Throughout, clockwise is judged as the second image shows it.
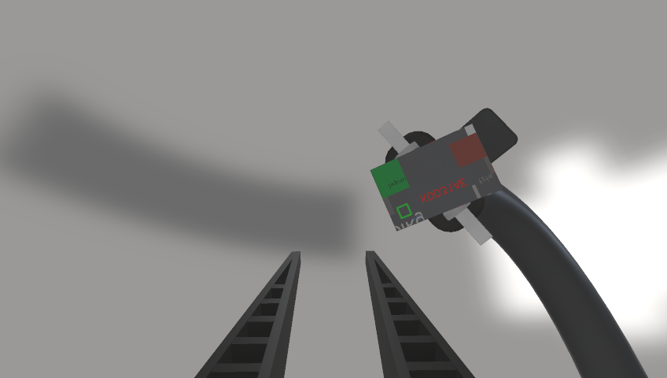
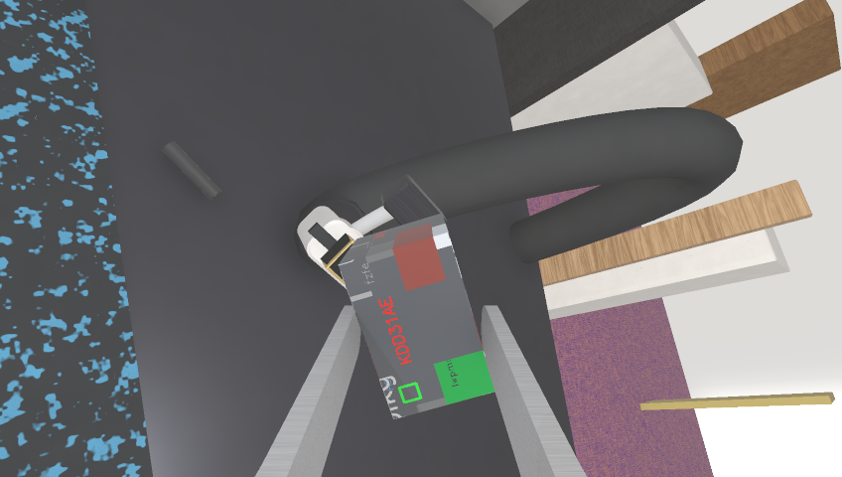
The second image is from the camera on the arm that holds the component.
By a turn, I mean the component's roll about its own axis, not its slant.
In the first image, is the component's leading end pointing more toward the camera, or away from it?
toward

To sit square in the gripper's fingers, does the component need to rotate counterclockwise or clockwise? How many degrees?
17° clockwise

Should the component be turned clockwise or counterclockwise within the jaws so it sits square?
clockwise
